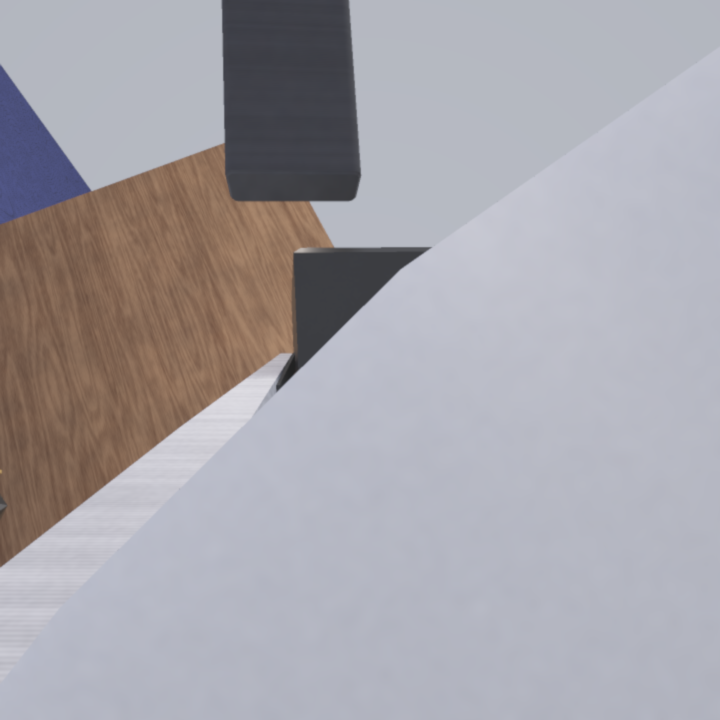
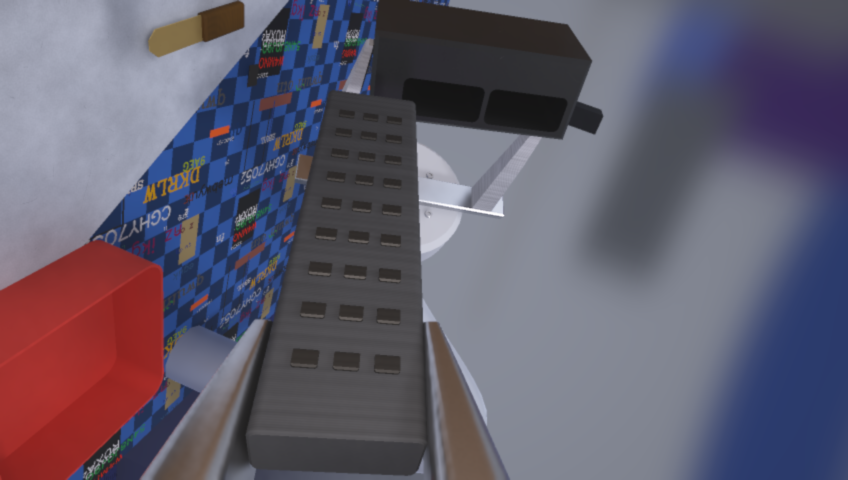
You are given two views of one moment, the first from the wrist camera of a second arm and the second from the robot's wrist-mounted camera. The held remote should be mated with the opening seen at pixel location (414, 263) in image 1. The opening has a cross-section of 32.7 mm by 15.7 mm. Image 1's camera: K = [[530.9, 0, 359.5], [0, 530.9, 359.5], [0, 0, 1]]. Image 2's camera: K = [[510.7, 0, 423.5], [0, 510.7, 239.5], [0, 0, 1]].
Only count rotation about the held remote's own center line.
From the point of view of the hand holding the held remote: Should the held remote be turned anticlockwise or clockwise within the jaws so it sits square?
anticlockwise

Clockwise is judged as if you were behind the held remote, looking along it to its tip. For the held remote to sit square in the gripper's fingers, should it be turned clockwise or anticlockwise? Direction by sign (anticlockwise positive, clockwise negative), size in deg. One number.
+6
